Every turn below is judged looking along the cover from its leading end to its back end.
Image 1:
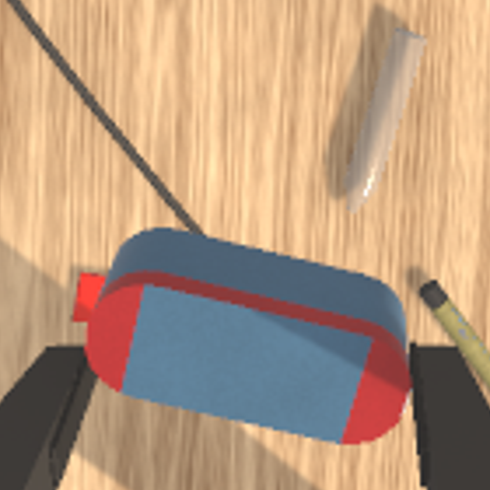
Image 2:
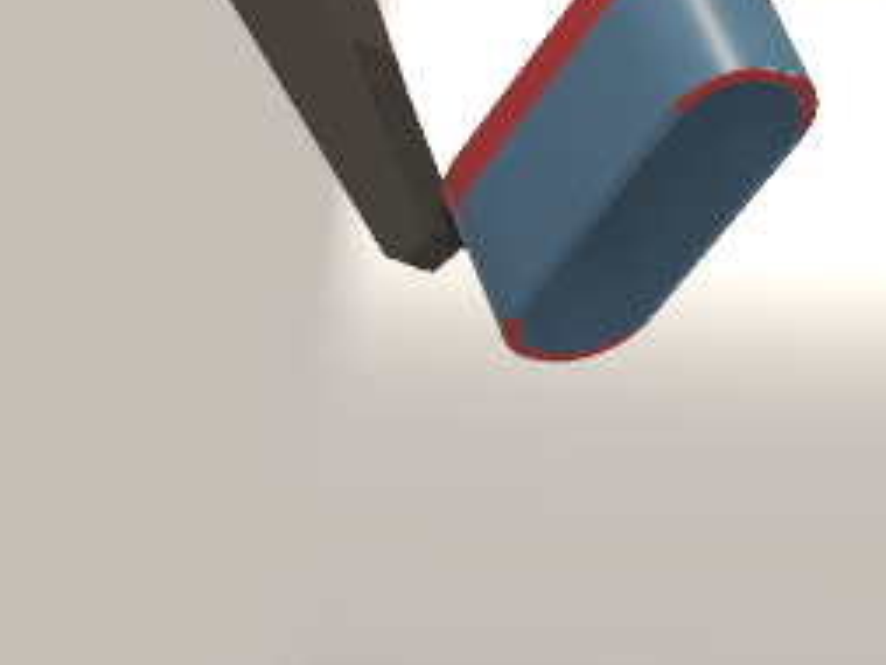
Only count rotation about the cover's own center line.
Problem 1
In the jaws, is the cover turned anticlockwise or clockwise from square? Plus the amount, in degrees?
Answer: Anticlockwise, 15°

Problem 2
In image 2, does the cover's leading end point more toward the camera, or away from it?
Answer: Toward
